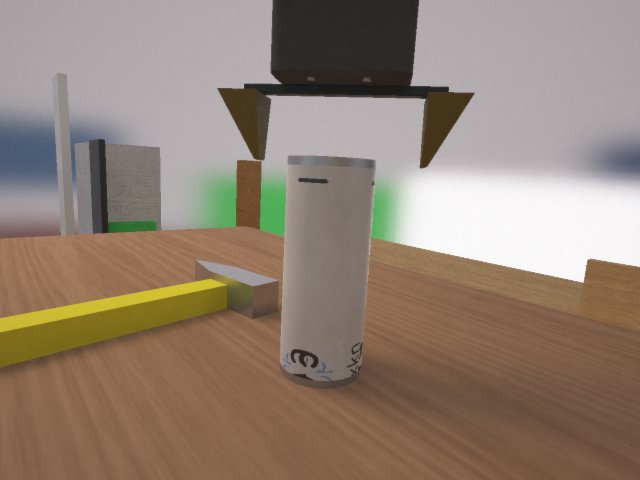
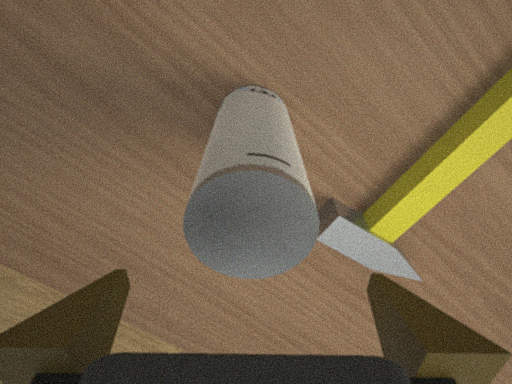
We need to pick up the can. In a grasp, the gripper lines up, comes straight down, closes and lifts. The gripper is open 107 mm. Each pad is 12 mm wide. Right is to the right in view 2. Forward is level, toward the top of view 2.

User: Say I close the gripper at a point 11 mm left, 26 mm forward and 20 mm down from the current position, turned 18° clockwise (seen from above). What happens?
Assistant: It's held firmly, and lifts cleanly.
